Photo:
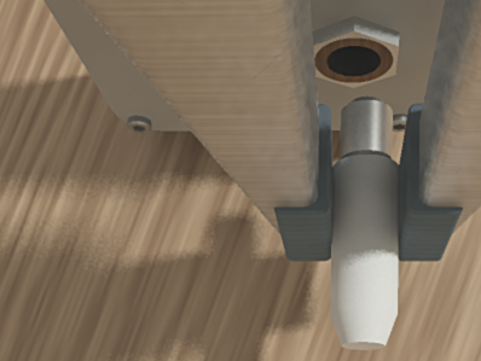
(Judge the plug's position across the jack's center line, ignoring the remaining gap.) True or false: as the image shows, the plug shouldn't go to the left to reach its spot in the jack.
False

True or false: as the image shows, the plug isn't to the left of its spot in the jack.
True

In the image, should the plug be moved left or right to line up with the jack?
Left

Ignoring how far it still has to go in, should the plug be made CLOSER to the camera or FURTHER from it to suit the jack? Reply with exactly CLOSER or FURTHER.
FURTHER
